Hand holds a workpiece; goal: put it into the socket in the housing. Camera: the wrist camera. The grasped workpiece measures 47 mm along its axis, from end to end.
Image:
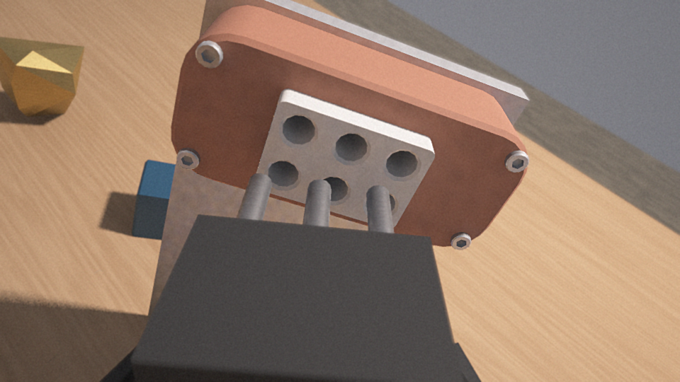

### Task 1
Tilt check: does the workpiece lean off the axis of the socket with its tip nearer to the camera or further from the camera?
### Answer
Further
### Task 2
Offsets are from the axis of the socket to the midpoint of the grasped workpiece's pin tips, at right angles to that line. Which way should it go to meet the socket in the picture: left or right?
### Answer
Right
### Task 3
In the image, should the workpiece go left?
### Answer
No
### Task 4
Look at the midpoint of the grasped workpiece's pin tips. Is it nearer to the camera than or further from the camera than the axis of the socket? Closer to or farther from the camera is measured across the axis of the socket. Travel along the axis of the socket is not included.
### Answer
Further
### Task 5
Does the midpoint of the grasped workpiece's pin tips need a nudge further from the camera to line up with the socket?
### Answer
No
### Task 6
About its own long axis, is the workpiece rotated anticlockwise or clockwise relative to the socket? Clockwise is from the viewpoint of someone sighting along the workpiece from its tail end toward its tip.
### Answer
Anticlockwise
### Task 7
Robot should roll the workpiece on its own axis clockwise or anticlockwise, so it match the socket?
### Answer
clockwise
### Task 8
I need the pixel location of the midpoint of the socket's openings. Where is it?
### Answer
(341, 170)
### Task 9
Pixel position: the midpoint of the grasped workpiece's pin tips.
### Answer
(317, 212)
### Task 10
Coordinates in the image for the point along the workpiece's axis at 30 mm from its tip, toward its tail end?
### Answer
(305, 325)
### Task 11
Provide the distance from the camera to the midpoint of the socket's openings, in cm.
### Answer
10.3 cm
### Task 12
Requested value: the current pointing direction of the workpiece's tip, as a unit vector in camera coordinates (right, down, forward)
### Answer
[0.02, -0.55, 0.83]
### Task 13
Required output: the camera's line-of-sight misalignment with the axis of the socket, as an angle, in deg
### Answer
33°
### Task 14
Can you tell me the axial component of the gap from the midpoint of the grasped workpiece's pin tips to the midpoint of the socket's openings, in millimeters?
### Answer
10.2 mm
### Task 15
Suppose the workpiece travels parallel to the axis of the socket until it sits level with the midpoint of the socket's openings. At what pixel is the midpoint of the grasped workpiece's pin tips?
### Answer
(319, 184)
